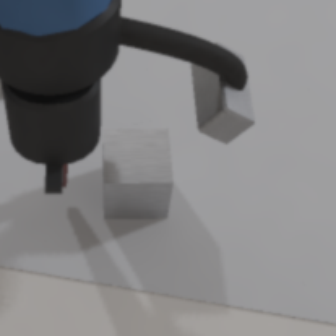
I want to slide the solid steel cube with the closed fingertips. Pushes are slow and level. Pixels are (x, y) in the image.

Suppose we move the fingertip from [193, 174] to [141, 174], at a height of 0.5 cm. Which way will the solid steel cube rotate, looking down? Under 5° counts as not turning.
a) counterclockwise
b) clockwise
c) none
a
